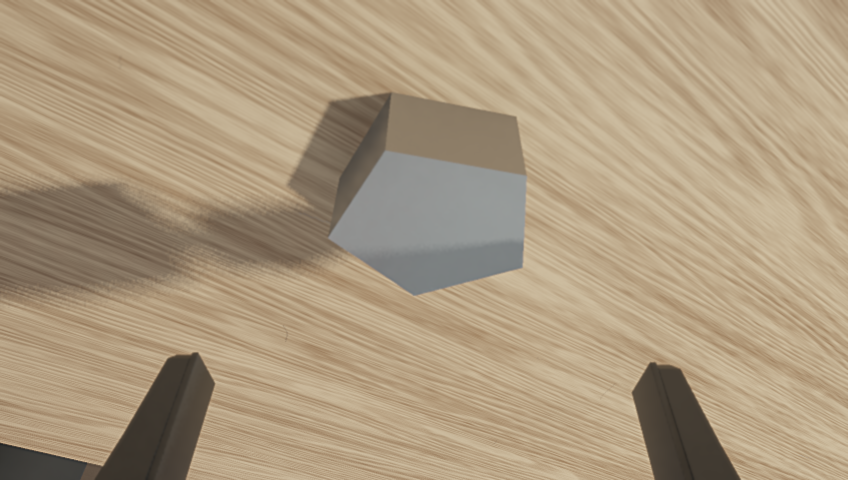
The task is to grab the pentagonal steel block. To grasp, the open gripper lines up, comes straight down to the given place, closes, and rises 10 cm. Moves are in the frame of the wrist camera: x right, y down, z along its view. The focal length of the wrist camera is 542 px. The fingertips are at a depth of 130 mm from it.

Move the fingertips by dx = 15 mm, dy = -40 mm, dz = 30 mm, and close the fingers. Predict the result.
It's held firmly, and lifts cleanly.

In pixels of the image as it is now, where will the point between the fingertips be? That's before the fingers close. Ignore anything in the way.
(473, 213)
